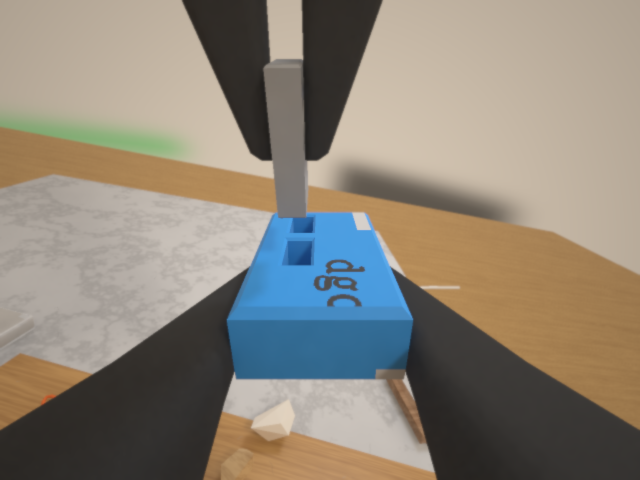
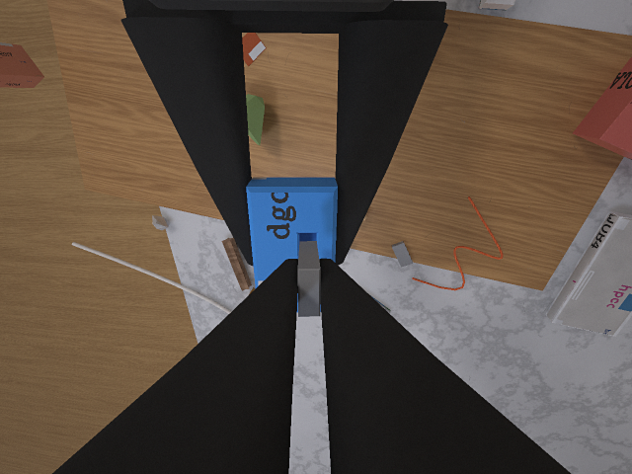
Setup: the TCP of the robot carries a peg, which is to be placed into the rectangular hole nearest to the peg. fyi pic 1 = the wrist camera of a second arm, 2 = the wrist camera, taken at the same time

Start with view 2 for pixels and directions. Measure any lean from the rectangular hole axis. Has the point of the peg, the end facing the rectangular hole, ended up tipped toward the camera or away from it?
Away from it
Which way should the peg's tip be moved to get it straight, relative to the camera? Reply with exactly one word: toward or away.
toward
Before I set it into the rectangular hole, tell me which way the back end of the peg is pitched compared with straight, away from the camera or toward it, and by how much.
Toward the camera by 10°
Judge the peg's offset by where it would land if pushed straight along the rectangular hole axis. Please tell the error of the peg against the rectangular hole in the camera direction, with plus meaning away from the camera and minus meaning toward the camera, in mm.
-3.2 mm
